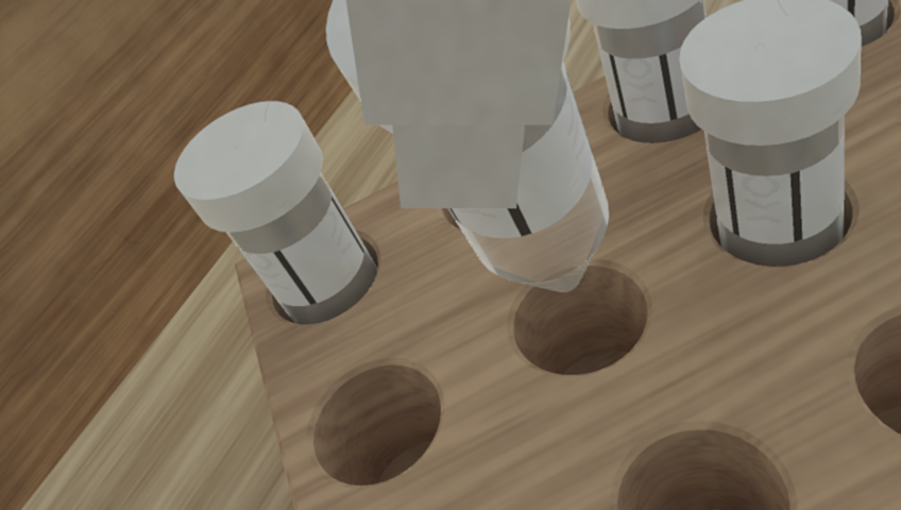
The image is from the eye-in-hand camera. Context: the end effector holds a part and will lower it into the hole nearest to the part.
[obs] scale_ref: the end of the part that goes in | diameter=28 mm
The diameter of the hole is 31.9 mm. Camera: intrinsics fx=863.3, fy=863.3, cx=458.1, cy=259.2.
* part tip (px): (564, 278)
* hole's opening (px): (577, 314)
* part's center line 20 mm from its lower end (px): (544, 233)
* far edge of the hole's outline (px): (561, 267)
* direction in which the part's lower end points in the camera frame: [0.31, 0.47, 0.82]
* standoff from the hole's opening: 14.1 mm
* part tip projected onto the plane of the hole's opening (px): (578, 316)
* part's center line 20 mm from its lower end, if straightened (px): (543, 217)
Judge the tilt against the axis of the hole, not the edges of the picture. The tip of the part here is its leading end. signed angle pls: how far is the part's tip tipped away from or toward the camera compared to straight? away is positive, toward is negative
+12°
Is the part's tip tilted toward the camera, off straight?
No.
